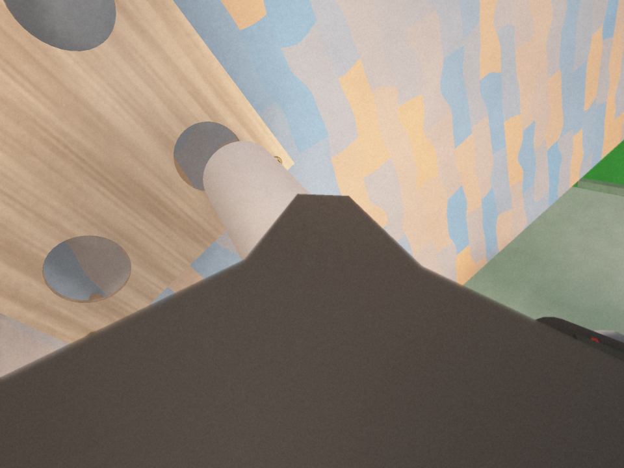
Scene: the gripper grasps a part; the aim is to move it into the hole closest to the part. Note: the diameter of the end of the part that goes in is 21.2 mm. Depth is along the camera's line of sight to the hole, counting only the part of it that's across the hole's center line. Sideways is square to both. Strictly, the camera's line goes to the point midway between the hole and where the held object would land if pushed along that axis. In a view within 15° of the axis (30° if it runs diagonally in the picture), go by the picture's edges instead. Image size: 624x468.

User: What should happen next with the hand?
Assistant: Swing the part's back end 12° up in the image and 8° towards the camera, pivoting on its tip. Move the part 3.9 mm towards the camera. Then push it straight in.
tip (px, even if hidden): (240, 175)
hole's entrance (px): (210, 157)
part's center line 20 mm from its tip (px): (266, 211)
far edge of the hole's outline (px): (239, 175)
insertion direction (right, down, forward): [-0.49, -0.33, 0.80]
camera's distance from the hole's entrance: 11.6 cm
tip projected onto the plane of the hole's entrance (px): (220, 164)
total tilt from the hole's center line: 14°
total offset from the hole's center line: 3.9 mm
